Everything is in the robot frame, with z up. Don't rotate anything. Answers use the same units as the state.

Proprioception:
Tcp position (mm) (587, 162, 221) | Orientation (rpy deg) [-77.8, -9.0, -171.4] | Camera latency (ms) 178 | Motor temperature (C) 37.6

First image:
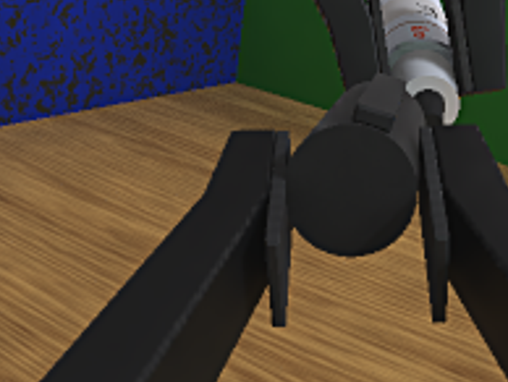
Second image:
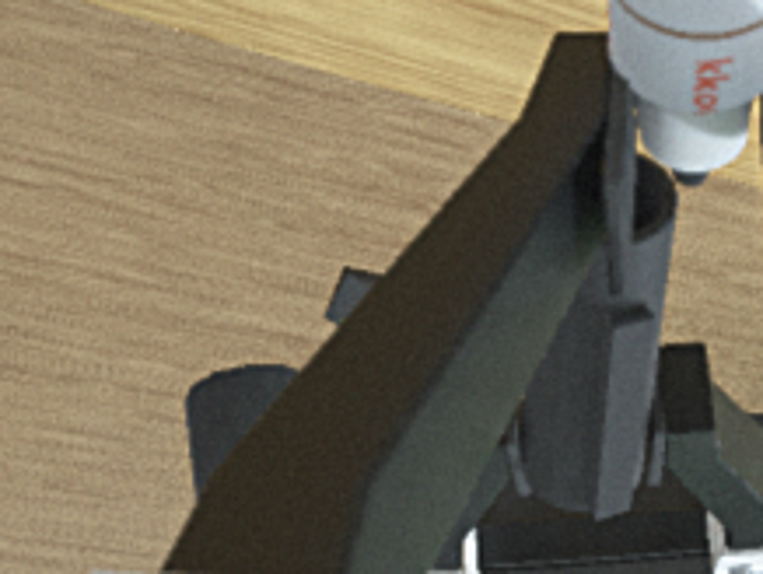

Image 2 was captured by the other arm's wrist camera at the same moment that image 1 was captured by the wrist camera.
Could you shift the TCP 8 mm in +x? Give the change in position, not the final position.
(8, 0, 0)
